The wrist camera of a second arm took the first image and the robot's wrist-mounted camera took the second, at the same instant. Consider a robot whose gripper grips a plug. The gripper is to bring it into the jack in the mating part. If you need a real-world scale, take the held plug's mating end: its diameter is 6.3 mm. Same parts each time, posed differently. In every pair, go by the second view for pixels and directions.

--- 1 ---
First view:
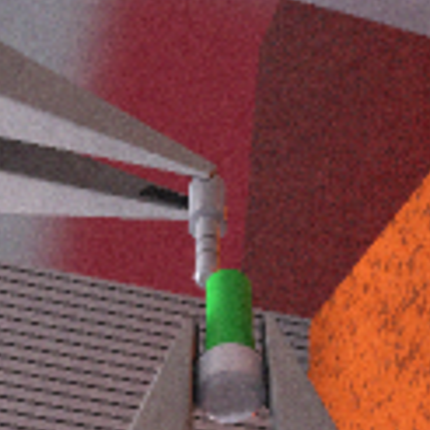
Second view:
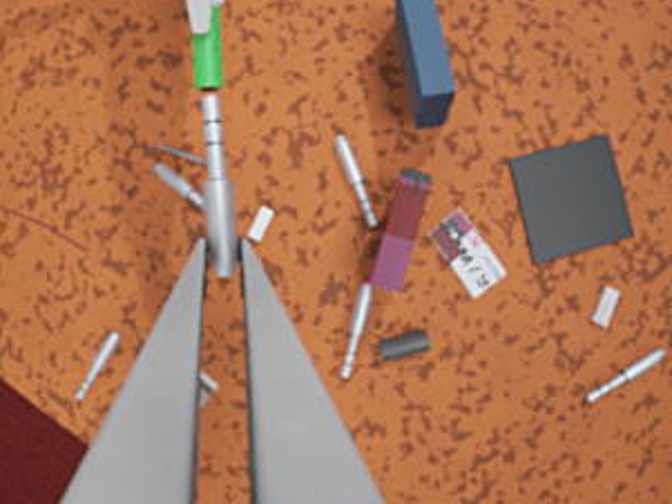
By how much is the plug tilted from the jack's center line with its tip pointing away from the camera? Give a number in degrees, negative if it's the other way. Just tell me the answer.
1

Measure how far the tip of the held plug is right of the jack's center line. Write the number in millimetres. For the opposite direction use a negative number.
0

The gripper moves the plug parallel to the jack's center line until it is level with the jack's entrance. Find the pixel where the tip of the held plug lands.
[209, 85]

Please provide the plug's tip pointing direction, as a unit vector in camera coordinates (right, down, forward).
[-0.09, -0.99, 0.09]

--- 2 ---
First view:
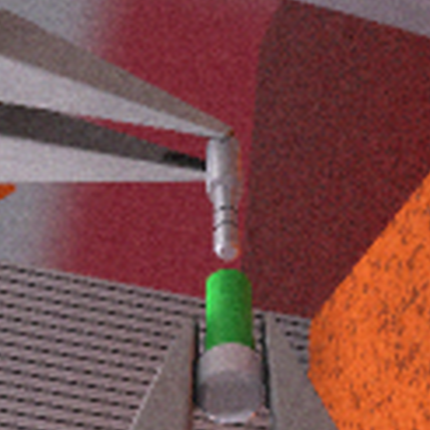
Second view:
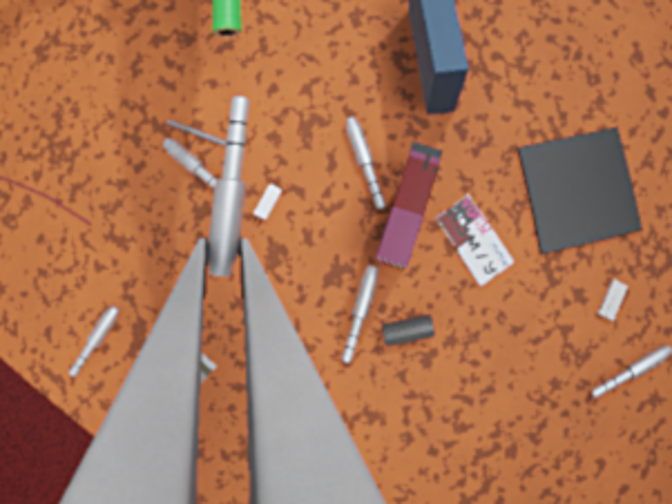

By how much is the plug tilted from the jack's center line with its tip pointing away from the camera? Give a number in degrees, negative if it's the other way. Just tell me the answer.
1

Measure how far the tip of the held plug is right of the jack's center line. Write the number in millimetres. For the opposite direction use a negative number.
5

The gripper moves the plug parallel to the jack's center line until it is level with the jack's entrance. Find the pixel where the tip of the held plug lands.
[240, 32]

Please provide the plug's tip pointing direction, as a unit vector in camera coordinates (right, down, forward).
[0.12, -0.99, 0.11]
